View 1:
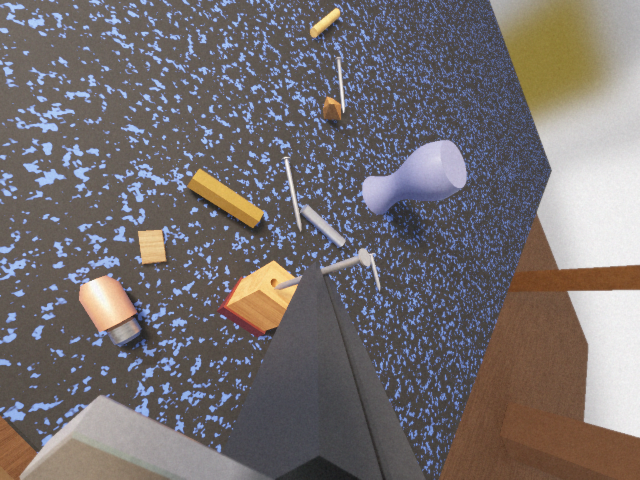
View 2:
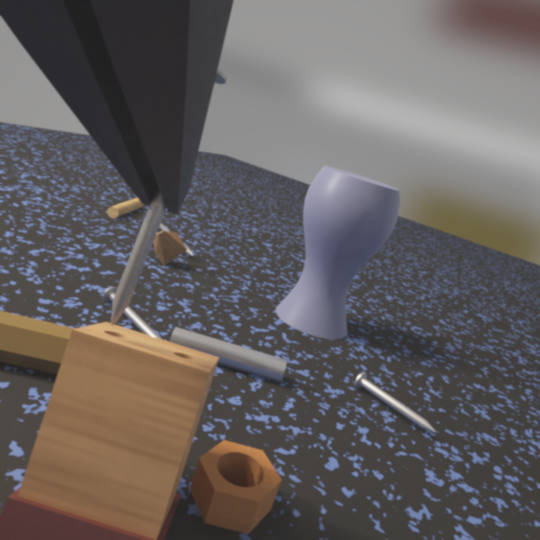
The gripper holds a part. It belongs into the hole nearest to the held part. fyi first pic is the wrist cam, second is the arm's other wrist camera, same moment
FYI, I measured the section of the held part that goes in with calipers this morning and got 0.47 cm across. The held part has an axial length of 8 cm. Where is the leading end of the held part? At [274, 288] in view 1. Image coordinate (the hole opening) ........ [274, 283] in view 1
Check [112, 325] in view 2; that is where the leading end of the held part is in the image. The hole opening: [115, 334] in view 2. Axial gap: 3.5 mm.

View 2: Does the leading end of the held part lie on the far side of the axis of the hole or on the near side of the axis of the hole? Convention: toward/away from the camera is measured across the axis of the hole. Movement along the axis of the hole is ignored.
Near side
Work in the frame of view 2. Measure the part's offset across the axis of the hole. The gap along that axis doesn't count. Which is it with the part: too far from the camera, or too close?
Too close to the camera, 6.5 mm.
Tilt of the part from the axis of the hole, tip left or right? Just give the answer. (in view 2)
Left
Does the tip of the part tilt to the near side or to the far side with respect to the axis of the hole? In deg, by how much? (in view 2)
Far side, 3 degrees
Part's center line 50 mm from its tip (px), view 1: [324, 271]
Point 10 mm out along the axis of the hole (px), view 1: [282, 279]
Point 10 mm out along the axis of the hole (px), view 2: [125, 303]
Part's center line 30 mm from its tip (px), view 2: [149, 230]
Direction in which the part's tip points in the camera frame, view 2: [-0.36, 0.93, 0.00]
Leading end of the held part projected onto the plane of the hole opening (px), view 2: [108, 336]
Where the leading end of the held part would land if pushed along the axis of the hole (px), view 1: [271, 290]
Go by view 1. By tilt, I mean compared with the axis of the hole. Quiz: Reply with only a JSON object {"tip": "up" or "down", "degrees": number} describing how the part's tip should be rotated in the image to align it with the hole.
{"tip": "down", "degrees": 4}
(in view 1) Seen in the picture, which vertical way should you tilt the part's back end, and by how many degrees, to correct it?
Up, 4°
